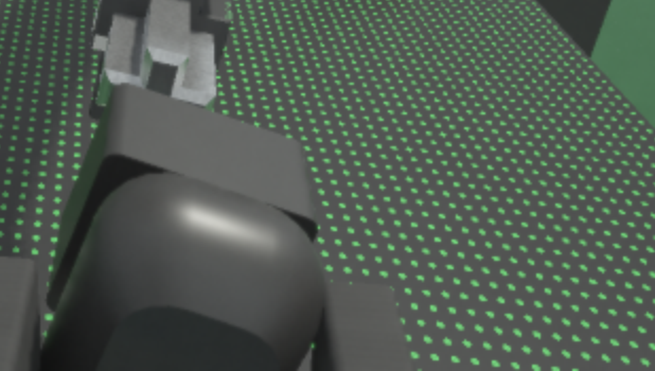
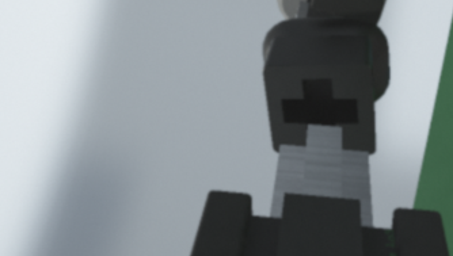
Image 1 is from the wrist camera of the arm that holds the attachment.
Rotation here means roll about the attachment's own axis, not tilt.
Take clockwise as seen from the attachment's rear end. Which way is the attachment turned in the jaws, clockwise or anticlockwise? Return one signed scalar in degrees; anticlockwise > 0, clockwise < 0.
-19
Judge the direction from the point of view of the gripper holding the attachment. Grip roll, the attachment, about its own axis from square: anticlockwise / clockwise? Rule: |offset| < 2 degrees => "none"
clockwise
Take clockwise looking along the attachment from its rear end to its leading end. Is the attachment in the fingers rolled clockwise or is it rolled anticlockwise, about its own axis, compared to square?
clockwise
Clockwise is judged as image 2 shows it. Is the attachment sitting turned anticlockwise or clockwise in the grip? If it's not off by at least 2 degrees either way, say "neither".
anticlockwise
